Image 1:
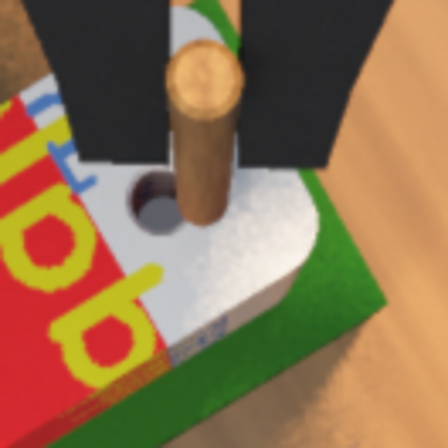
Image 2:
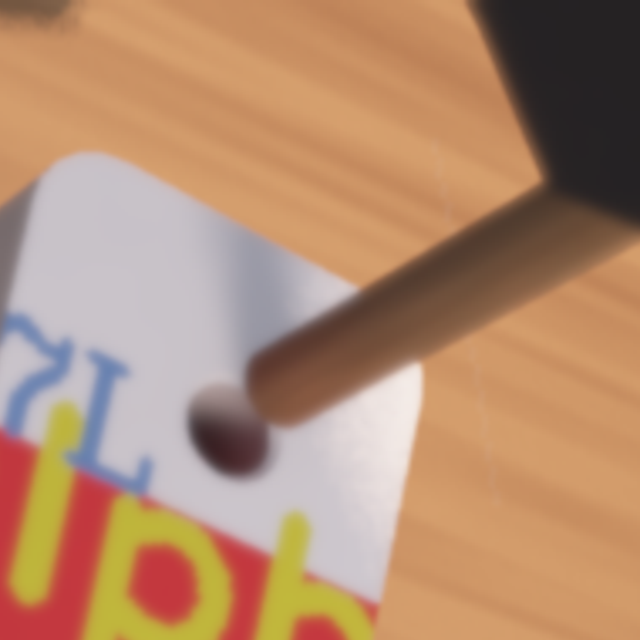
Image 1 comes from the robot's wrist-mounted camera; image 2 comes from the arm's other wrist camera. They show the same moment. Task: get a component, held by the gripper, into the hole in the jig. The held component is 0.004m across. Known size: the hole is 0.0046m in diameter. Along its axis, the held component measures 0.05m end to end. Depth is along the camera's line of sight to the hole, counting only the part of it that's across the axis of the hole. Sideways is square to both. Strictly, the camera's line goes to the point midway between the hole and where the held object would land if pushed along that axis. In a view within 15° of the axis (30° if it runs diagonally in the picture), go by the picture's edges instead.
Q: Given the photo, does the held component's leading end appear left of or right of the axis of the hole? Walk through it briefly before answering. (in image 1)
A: Tip at [202, 200], hole at [160, 199]
Gap along the axis ≈ 0.1 mm
Pushed straight in, it lands at [202, 200]
Its miss has a component of 42.1 px right
Scale that way ≈ 12.86 px/mm
Offset = 42.1 / 12.86 = 3.3 mm
Answer: right
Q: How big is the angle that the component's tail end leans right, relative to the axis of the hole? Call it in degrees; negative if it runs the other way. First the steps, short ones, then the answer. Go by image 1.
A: Tip at [202, 200]
30 mm back along its center line: [203, 138]
If it were straight, that would be at [203, 138]
The difference has a component of 0.0 px left
At about 15.97 px/mm, that's 0.0 / 15.97 = 0.0 mm
Its tail end leans asin(0.0 / 30) = 0° that way
Answer: 0
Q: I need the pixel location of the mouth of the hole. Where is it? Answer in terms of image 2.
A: [232, 427]
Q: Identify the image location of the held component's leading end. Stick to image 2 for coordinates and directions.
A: [275, 390]
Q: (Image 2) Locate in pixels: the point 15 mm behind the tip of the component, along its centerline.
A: [438, 298]
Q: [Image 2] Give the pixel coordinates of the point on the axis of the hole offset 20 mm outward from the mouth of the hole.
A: [455, 303]
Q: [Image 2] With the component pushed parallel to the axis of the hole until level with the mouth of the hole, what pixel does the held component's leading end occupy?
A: [273, 391]
